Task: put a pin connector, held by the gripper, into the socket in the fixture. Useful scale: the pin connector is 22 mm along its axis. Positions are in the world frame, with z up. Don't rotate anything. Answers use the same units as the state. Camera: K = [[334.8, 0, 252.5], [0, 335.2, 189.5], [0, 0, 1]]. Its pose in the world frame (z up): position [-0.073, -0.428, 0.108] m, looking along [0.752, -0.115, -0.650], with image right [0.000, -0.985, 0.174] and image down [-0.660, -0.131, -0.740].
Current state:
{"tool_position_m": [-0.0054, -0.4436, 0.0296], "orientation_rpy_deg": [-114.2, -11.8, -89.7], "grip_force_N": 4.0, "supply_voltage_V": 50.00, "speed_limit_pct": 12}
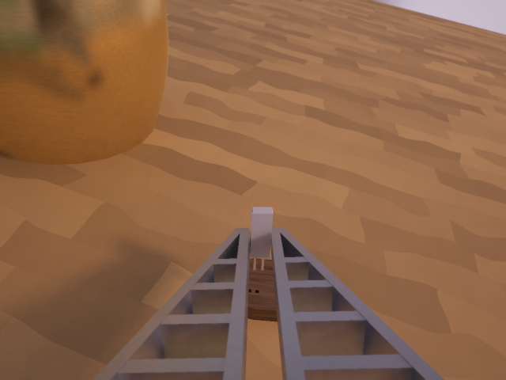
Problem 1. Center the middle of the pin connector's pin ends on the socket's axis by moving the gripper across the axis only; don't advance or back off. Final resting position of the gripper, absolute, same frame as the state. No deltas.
[-0.0058, -0.4441, 0.0296]
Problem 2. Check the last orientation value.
[-114.2, -11.8, -89.7]
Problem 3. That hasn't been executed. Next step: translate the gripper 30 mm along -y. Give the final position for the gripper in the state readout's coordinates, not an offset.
[-0.0054, -0.4736, 0.0296]
